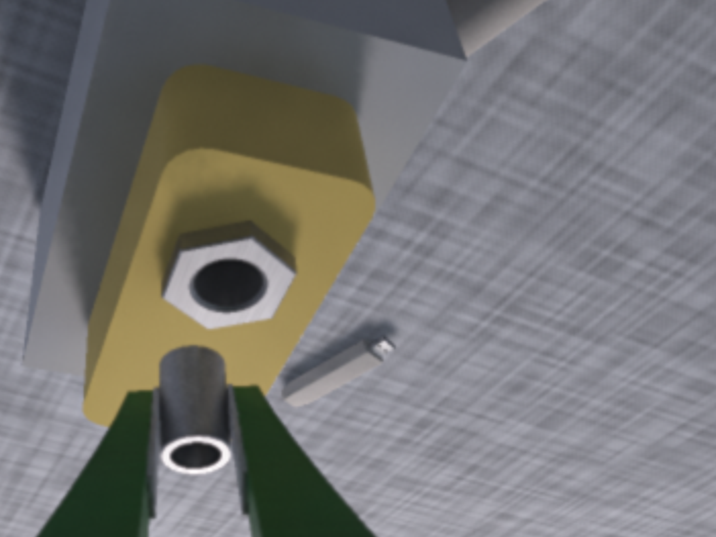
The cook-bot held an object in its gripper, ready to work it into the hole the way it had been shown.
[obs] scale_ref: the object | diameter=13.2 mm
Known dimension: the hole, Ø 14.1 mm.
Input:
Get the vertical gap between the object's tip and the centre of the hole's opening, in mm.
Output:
15
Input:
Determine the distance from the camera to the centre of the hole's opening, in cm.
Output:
18.5 cm
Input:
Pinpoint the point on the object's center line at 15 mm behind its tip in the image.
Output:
(194, 429)
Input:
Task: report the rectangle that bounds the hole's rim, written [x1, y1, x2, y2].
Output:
[193, 261, 263, 309]
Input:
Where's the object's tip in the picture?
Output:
(191, 366)
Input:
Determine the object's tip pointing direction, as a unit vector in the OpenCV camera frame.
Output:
[-0.03, -0.80, 0.61]
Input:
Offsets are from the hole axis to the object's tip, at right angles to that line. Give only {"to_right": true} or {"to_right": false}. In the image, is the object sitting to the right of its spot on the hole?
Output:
{"to_right": false}
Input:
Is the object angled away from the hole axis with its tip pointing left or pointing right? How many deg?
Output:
1° left
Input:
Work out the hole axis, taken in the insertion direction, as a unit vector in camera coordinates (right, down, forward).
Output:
[-0.01, -0.79, 0.62]
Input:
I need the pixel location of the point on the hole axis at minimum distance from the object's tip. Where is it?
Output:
(232, 343)
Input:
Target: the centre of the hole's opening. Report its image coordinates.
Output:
(228, 286)
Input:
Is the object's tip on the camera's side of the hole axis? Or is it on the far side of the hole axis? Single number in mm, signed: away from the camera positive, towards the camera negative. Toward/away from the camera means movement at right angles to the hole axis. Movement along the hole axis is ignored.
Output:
+7
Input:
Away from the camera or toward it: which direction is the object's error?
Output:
Away from the camera.
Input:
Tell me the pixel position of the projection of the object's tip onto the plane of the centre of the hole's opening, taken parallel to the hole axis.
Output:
(190, 310)
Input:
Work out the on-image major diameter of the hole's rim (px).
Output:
70
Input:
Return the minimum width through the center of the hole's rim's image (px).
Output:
48
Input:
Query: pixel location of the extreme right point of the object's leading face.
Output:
(225, 364)
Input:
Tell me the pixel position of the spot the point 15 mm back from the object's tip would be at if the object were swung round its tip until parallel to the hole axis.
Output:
(193, 429)
